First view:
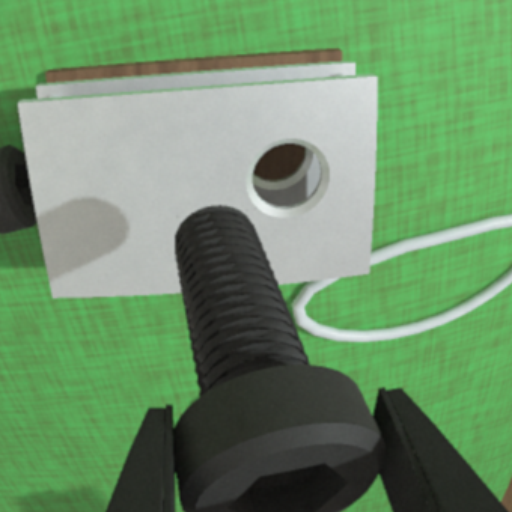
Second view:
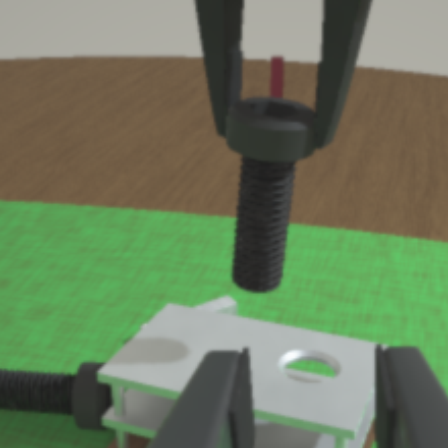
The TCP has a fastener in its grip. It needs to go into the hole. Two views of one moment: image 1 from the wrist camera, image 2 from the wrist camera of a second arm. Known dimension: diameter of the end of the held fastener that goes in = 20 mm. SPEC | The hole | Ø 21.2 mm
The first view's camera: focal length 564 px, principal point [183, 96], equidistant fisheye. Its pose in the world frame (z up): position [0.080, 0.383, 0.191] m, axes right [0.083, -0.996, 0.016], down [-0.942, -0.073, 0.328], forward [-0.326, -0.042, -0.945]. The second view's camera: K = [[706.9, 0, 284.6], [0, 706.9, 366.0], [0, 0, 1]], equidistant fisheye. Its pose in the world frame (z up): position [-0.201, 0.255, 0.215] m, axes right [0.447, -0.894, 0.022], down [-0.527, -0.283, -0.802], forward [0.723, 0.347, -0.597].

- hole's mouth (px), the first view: [288, 179]
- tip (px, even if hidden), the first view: [214, 238]
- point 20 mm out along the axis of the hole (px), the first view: [302, 207]
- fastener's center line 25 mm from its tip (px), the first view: [234, 307]
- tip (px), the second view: [256, 280]
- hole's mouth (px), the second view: [309, 365]
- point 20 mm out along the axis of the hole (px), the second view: [313, 321]
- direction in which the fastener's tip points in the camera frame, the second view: [-0.11, 0.77, 0.63]
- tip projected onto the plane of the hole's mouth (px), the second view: [253, 354]
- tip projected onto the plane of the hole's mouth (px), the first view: [207, 185]
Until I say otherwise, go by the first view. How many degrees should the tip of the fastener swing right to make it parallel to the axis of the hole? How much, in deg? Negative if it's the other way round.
3.8
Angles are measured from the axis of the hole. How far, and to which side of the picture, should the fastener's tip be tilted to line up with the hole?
3.8° to the right
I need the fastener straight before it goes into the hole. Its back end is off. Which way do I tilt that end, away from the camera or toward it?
Toward the camera.
